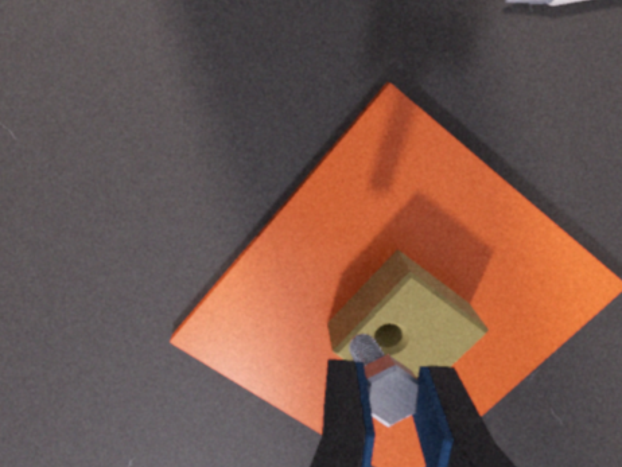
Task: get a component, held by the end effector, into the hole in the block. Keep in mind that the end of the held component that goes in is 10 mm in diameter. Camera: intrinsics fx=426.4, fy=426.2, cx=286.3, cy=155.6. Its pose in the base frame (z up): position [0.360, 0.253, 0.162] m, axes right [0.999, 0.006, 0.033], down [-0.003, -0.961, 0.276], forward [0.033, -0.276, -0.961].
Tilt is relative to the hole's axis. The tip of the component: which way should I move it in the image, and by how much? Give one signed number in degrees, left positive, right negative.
-9°

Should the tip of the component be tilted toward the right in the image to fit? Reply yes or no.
yes

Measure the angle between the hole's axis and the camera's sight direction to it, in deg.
42°

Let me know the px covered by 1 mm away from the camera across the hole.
2.1

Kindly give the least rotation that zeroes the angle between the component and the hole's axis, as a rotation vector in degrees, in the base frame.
[14, -4, 0]

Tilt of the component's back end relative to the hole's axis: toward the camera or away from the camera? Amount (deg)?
Toward, 12°

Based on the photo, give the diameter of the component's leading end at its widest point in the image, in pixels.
27 px

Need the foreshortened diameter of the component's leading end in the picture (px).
26 px

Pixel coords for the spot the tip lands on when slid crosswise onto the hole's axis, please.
(399, 363)

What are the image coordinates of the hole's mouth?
(389, 339)

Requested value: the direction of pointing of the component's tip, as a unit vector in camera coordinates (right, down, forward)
[-0.11, -0.03, 0.99]

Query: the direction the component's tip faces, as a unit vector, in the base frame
[-0.08, -0.25, -0.97]

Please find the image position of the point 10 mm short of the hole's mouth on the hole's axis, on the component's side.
(396, 357)

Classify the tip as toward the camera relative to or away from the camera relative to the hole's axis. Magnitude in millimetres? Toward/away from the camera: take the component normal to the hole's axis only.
Toward, 12.0 mm

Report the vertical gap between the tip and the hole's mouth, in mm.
13.1 mm

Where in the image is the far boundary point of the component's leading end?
(366, 358)

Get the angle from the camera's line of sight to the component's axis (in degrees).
30°

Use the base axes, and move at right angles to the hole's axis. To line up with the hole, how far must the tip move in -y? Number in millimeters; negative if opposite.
7.9

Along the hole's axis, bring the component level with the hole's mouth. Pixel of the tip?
(355, 322)

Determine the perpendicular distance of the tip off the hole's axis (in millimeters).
16.0 mm
